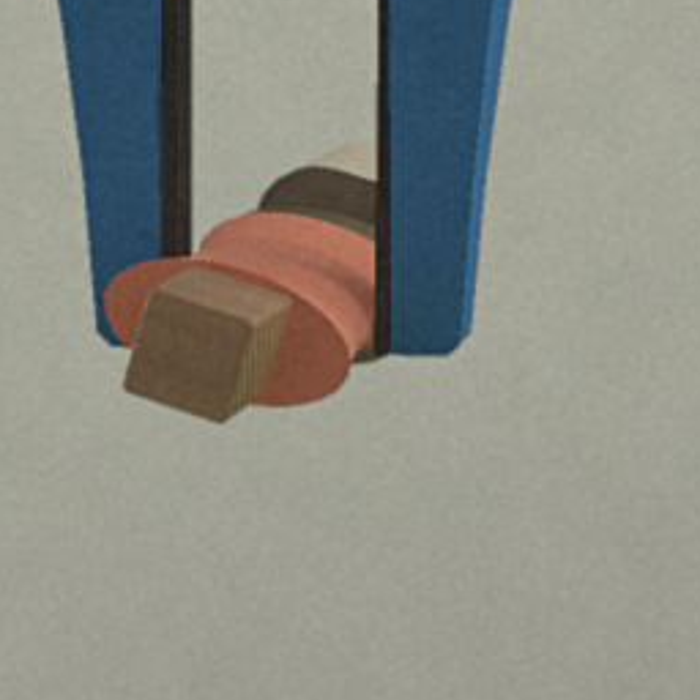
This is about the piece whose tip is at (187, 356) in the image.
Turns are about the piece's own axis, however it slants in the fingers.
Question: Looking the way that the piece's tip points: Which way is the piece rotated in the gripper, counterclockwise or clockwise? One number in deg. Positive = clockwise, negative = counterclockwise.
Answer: -17
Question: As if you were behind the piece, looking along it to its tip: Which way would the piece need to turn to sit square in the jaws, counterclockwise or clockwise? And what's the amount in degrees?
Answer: Clockwise, 17 degrees
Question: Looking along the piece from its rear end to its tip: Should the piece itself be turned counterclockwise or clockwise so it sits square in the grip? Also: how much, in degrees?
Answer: Clockwise, 17 degrees
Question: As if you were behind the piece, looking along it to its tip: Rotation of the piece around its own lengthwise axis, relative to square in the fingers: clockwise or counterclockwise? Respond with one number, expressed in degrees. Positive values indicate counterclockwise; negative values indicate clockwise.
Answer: 17
